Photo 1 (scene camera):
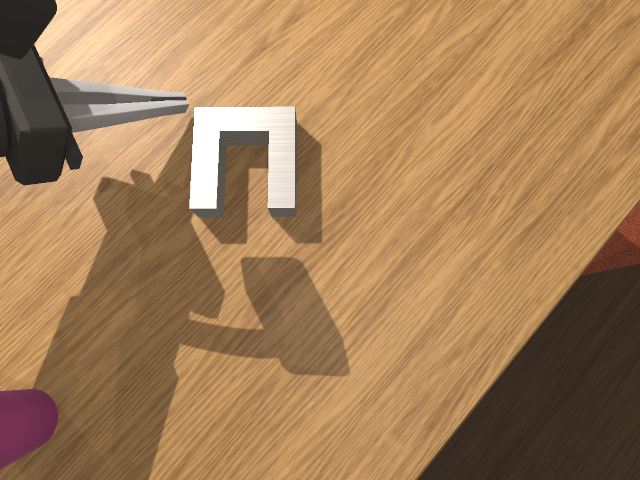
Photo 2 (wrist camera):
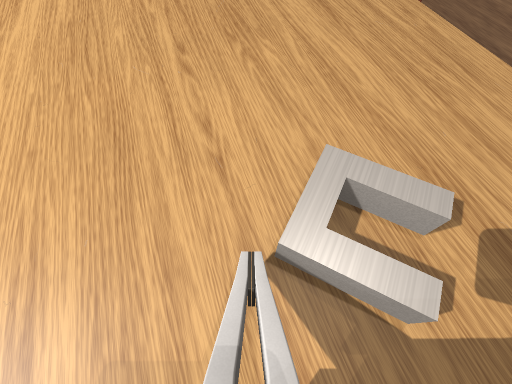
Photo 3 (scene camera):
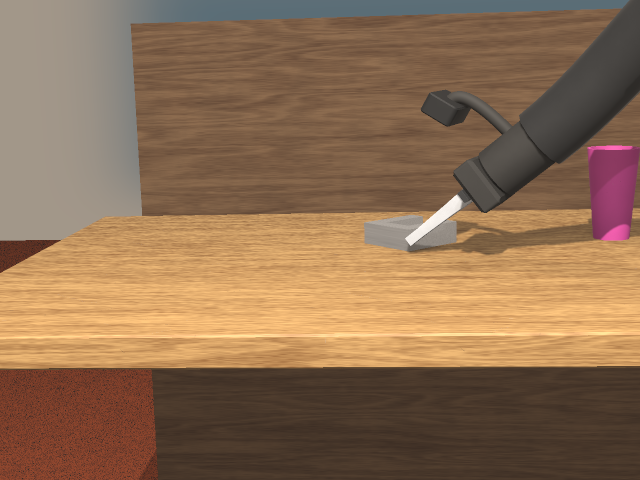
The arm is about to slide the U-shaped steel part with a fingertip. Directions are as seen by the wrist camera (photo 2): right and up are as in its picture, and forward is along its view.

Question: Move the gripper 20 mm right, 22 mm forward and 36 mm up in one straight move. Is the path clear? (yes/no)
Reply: no
